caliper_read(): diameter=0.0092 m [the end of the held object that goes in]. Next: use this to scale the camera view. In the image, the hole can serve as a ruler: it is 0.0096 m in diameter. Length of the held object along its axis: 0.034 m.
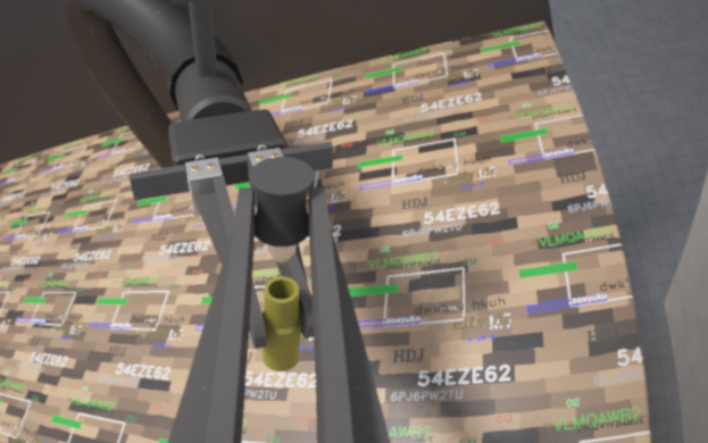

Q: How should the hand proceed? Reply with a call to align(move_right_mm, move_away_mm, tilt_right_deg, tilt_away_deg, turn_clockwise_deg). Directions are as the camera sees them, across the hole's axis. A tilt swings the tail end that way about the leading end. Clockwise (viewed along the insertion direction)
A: align(-0.1, -0.1, 0, 0, 0)

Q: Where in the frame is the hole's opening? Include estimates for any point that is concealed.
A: [281, 289]

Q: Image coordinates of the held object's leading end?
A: [281, 258]

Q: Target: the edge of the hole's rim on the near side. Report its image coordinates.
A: [281, 299]

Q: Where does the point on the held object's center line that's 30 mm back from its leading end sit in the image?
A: [281, 186]

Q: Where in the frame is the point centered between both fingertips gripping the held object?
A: [281, 199]

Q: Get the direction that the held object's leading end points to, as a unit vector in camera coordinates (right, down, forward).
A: [0.06, 0.82, 0.57]

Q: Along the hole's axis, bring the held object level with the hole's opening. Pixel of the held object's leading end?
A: [281, 289]

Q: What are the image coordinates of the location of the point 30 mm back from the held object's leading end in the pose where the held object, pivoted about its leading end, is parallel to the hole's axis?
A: [281, 186]
